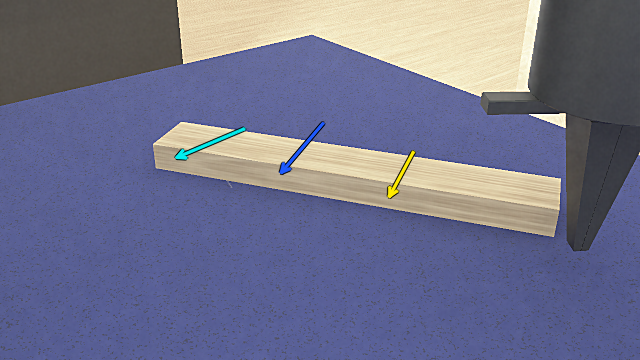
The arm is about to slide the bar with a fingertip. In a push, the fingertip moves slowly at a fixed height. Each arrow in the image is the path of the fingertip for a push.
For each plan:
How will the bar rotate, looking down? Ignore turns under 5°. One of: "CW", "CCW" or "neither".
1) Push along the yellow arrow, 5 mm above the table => CW
